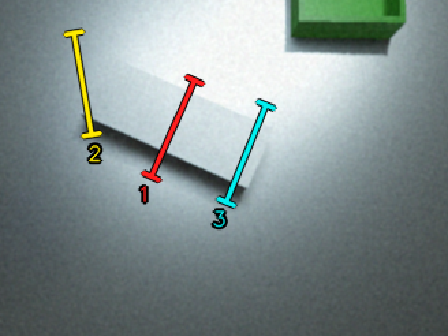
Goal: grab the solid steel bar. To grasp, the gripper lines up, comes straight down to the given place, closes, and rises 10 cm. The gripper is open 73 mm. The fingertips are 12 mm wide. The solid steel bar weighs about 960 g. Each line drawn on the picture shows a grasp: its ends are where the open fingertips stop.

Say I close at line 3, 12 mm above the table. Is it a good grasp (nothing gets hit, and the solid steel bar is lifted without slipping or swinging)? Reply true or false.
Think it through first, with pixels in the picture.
Open fingertips: (226, 202) and (265, 105)
Way in: clear.
The fingers overlap it by 11 mm from their tips.
Width at the pads: 44 mm
Once gripped, the pads press on it head-on.
Weight: about 960 g
Center of mass: (176, 125), 52 mm horizontally from the middle of where it's gripped
That's more twist than the pads can resist.
Answer: false
